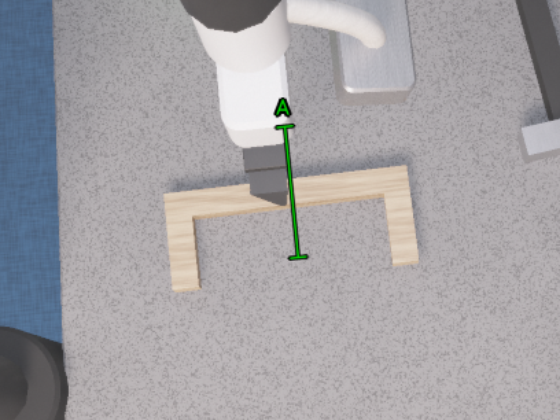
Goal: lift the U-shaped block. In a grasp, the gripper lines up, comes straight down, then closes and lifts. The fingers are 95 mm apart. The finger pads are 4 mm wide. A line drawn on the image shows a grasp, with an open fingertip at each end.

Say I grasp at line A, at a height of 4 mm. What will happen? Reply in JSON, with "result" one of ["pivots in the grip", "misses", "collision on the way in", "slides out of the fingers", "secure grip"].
{"result": "secure grip"}
